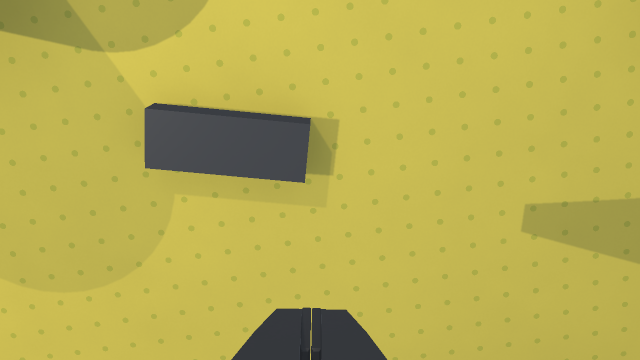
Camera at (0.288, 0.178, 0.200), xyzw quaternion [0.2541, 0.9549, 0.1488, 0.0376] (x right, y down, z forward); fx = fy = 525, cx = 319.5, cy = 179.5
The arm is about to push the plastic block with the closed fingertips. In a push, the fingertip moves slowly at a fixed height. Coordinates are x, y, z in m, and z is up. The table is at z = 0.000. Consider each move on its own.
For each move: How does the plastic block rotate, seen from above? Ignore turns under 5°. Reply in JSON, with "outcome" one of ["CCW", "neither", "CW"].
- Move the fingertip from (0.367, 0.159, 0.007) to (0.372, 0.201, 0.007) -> {"outcome": "CCW"}
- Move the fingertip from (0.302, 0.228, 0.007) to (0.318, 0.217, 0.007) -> {"outcome": "neither"}
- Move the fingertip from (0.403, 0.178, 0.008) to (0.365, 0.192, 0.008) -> {"outcome": "neither"}
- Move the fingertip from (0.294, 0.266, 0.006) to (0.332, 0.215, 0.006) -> {"outcome": "neither"}
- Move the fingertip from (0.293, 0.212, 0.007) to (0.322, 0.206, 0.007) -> {"outcome": "neither"}
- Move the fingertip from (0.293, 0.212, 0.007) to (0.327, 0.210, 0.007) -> {"outcome": "CW"}
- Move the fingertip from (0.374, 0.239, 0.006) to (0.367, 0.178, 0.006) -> {"outcome": "CW"}
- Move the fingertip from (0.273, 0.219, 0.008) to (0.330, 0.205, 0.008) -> {"outcome": "neither"}
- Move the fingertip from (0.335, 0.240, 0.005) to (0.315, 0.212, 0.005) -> {"outcome": "CCW"}
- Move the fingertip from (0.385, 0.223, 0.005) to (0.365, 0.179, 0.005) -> {"outcome": "CW"}
